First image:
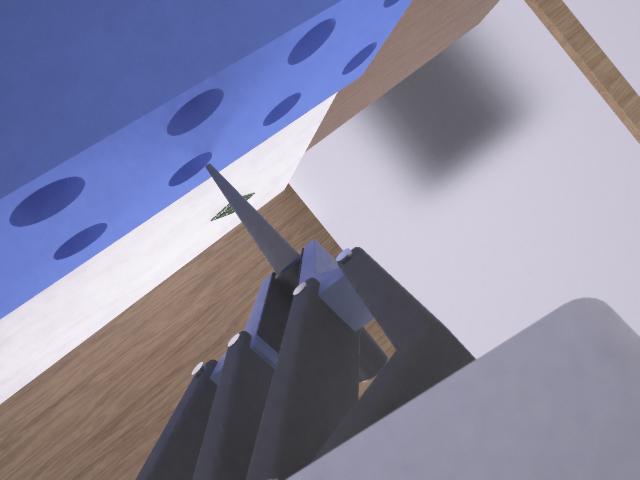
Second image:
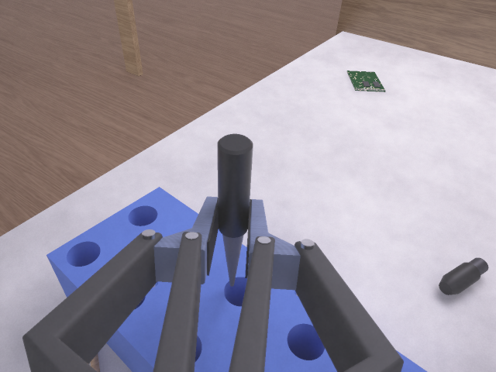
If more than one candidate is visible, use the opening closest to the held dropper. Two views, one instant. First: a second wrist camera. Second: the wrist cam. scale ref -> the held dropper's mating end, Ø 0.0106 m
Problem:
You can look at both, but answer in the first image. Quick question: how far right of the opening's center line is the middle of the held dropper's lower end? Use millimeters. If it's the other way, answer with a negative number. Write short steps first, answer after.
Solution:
Tip at (207, 165), opening at (190, 169)
Gap along the axis ≈ 2.3 mm
Pushed straight in, it lands at (203, 159)
Its miss has a component of 15.9 px right
Scale that way ≈ 2.95 px/mm
Offset = 15.9 / 2.95 = 5.4 mm
Final answer: 5.4

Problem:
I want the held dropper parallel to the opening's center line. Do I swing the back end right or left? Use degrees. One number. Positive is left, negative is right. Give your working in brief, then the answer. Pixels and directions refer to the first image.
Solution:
Tip at (207, 165)
50 mm back along its center line: (300, 278)
If it were straight, that would be at (300, 278)
The difference has a component of 0.0 px left
At about 2.93 px/mm, that's 0.0 / 2.93 = 0.0 mm
Its back end leans asin(0.0 / 50) = 0° that way
Final answer: 0

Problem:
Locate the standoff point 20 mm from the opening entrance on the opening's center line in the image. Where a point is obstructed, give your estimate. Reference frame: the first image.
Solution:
(227, 215)

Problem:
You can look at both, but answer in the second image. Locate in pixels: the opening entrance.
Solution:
(241, 291)

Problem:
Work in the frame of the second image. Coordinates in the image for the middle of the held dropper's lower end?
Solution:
(231, 284)

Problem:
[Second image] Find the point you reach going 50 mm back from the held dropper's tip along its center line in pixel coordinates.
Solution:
(233, 218)

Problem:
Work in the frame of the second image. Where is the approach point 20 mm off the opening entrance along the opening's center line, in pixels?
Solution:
(242, 267)

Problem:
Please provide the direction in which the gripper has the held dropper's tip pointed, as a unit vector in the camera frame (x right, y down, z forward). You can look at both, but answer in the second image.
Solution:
[-0.04, 0.76, 0.65]

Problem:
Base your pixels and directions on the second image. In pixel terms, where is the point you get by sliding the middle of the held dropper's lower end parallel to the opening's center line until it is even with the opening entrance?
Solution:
(231, 287)

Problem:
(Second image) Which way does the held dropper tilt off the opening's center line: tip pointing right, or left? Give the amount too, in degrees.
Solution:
0 degrees
